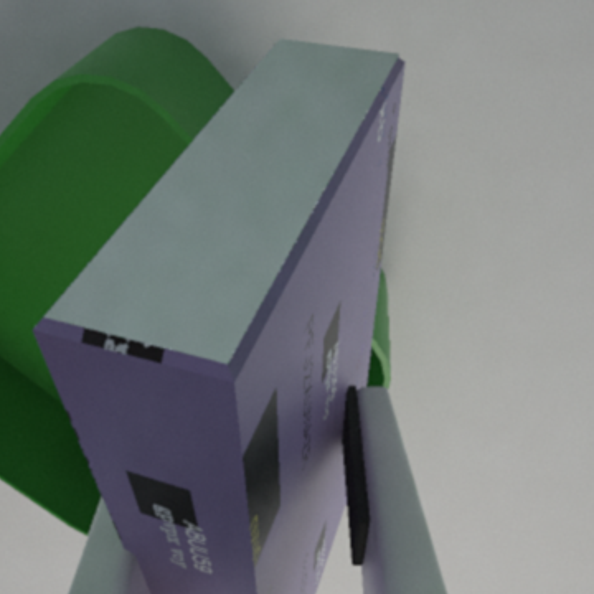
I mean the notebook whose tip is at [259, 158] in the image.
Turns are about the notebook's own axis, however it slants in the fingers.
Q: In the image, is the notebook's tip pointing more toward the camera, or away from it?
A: toward

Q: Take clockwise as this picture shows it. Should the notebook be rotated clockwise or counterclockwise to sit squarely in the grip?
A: counterclockwise

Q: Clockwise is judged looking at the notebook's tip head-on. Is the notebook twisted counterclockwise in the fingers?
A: no

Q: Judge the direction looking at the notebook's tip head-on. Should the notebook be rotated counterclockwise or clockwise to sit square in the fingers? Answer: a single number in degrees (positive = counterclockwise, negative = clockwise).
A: 20
